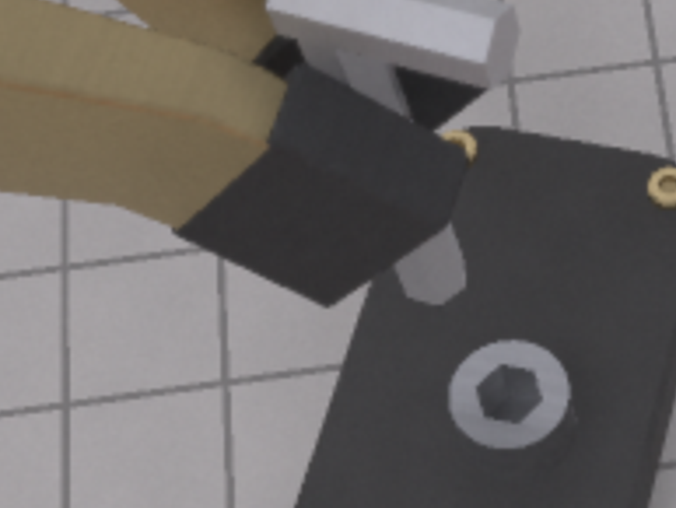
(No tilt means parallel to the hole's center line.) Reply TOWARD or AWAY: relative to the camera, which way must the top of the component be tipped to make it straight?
TOWARD

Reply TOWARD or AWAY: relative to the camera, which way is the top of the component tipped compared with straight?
AWAY

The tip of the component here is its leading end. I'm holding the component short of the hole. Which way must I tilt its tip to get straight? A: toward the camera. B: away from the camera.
B

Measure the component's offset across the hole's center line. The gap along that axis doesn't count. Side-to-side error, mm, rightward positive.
-4.0 mm

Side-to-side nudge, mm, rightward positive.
4.0 mm

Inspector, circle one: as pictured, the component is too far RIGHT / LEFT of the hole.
Left

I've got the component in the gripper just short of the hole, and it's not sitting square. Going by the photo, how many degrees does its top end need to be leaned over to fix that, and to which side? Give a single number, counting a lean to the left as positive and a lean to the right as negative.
-3°

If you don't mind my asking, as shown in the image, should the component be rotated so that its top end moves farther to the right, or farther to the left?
Its top end should move 3° farther to the right.

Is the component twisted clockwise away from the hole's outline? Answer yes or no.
Yes

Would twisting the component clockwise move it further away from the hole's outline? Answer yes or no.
Yes

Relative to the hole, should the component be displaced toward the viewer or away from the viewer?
Toward the viewer
